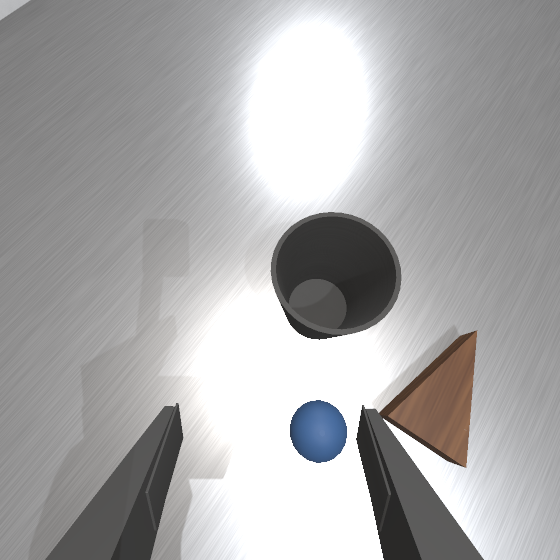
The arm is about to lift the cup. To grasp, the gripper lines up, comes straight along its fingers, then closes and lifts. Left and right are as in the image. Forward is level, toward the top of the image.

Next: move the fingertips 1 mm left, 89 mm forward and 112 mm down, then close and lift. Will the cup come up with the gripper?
No.

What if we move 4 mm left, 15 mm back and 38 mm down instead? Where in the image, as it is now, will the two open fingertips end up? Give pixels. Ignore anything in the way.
(190, 453) and (332, 454)

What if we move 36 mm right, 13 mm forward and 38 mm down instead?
(279, 385) and (411, 387)

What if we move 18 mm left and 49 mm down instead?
(168, 414) and (297, 416)

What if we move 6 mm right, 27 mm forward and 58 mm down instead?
(223, 359) and (339, 360)

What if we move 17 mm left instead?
(131, 420) and (310, 422)

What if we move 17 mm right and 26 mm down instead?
(236, 416) and (383, 418)

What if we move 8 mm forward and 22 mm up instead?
(165, 397) and (374, 400)
